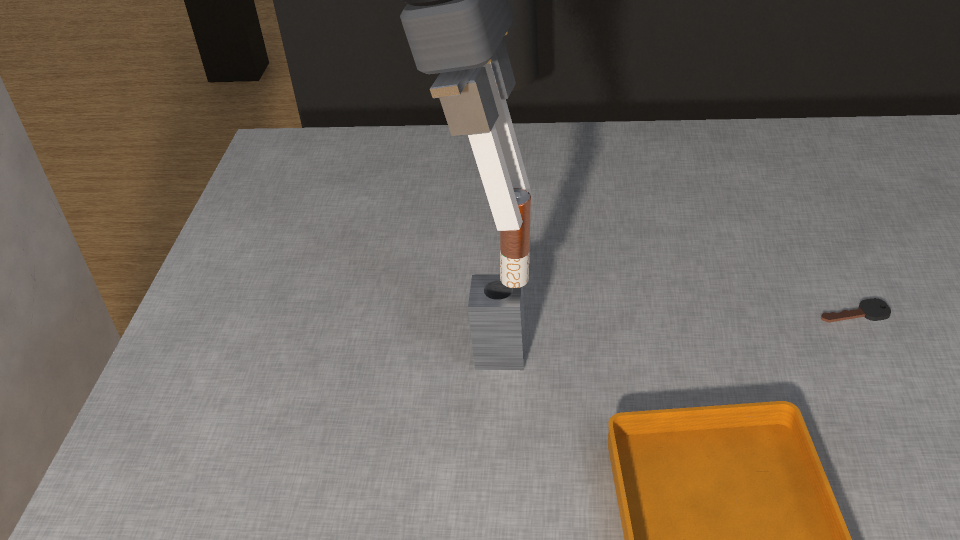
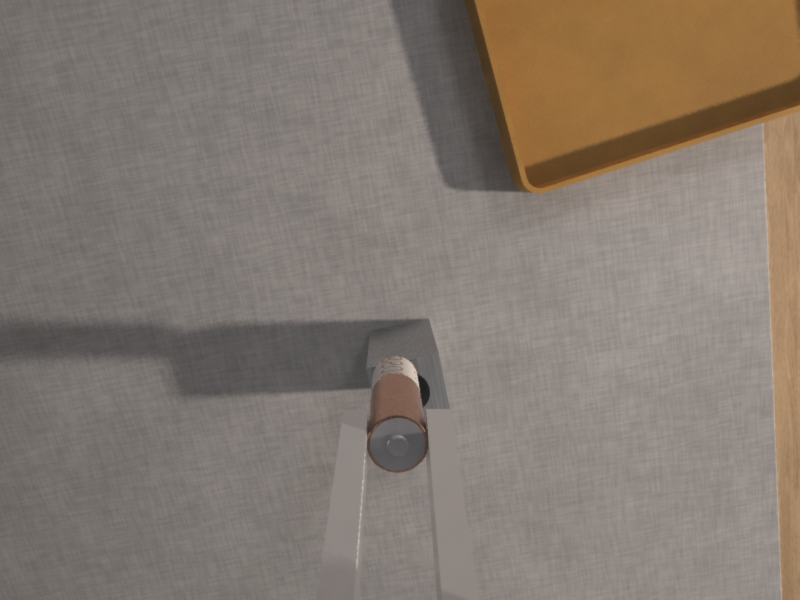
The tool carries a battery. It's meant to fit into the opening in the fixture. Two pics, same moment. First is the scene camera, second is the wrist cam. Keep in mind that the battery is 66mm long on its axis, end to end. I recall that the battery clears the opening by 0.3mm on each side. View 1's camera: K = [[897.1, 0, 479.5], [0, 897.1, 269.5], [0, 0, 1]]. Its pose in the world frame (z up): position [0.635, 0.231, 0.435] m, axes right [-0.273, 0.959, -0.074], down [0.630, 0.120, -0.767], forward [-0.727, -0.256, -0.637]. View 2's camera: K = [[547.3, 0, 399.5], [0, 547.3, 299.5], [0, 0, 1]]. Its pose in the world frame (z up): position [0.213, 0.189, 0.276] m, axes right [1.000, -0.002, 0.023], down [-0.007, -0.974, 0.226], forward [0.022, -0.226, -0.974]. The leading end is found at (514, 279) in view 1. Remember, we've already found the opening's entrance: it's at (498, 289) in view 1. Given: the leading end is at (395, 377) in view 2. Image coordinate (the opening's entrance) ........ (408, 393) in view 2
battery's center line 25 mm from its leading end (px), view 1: (514, 248)
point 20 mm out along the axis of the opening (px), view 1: (496, 265)
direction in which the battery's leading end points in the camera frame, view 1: [0.02, 0.76, 0.65]
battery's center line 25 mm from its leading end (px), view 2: (395, 398)
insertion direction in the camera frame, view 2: [-0.02, -0.23, 0.97]
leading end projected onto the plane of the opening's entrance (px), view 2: (394, 372)
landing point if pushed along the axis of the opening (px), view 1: (514, 286)

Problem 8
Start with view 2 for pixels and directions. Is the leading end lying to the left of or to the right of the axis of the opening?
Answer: left

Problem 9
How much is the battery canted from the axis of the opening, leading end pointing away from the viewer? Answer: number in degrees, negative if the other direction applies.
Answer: 3

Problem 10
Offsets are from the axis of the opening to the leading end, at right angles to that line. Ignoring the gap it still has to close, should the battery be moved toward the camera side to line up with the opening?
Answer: No
